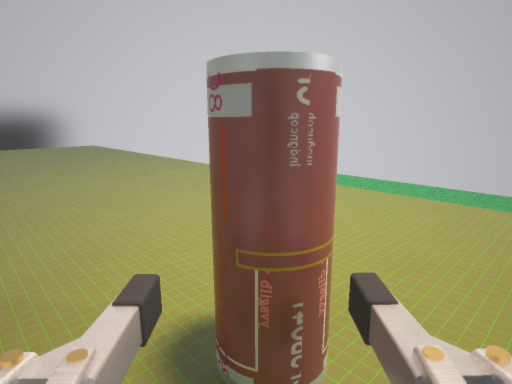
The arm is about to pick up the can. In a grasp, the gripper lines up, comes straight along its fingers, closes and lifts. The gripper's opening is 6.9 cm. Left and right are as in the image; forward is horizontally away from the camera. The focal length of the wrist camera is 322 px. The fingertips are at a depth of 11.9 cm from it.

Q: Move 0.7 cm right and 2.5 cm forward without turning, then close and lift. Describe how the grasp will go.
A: It's held firmly, and lifts cleanly.

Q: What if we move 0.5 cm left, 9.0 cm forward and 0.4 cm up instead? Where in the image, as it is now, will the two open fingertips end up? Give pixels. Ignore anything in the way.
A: (194, 213) and (302, 212)

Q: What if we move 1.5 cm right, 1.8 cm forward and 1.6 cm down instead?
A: (209, 306) and (369, 305)

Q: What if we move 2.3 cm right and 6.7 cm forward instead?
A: (235, 230) and (355, 230)

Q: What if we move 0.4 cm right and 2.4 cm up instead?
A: (168, 232) and (364, 230)
